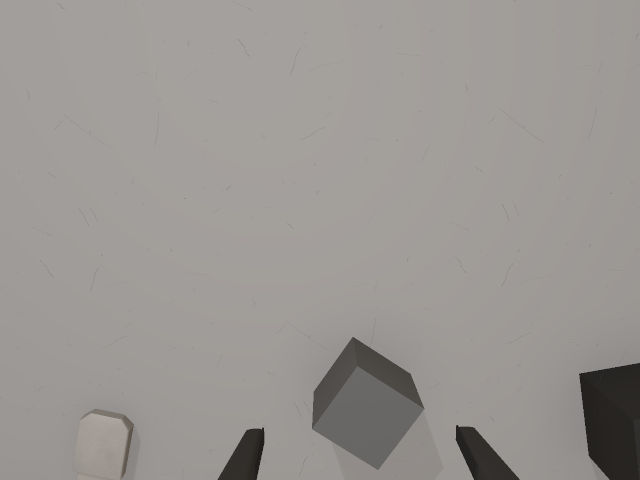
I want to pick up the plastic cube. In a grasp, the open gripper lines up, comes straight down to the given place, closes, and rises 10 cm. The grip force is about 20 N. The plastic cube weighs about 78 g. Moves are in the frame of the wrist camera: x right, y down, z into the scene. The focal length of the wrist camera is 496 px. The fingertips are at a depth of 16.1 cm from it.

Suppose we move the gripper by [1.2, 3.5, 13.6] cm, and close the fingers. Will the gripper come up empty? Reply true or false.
false

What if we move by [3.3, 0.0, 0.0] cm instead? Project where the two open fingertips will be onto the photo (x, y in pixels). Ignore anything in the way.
[367, 434] and [558, 432]

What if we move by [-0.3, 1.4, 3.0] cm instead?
[265, 439] and [426, 438]
